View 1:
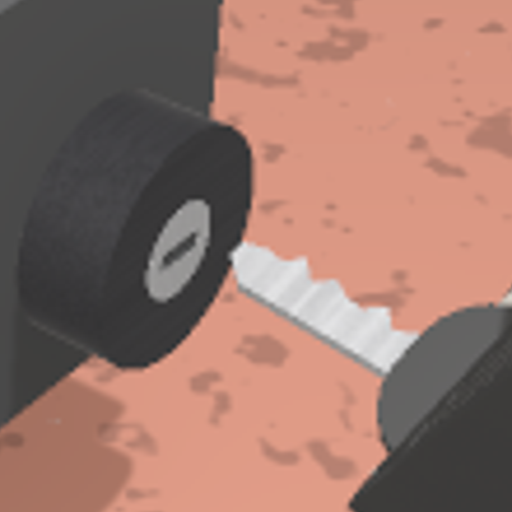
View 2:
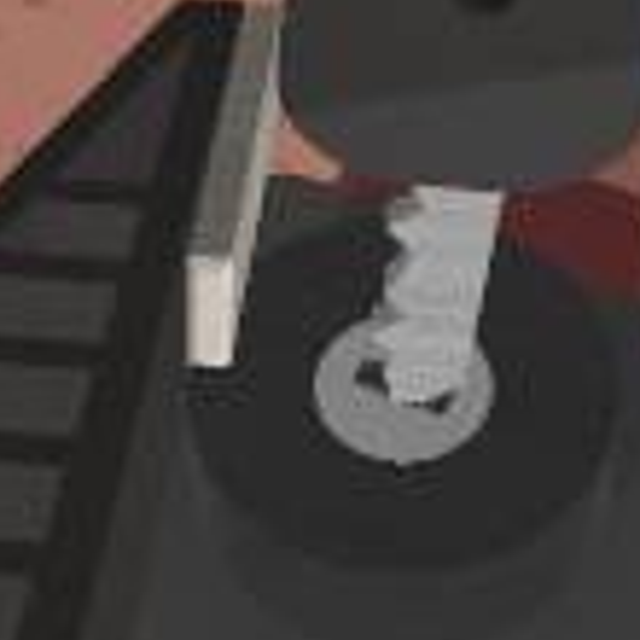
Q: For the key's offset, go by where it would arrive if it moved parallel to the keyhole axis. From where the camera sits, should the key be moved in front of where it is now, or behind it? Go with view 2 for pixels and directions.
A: behind
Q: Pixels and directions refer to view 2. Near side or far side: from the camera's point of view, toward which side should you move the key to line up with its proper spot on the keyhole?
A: Far side
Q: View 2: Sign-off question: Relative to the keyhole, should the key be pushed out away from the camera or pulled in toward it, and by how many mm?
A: Out away from the camera, 7 mm
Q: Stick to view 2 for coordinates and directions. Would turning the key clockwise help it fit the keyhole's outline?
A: Yes.
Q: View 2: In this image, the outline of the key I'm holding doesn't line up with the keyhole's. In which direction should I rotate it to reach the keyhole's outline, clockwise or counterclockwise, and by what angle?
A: Clockwise, 22°.
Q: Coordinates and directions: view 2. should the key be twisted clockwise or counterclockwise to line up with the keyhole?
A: clockwise
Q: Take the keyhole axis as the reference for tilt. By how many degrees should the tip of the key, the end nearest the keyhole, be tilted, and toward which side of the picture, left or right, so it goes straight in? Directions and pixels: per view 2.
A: 6° to the right
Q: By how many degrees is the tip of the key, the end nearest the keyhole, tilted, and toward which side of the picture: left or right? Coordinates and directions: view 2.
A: 6° to the left
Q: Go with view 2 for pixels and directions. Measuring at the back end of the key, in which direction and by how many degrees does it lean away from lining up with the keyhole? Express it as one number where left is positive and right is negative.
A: -6°
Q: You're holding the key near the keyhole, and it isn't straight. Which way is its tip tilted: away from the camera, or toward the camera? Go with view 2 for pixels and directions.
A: toward
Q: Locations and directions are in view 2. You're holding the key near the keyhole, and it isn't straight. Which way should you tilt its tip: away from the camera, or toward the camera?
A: away
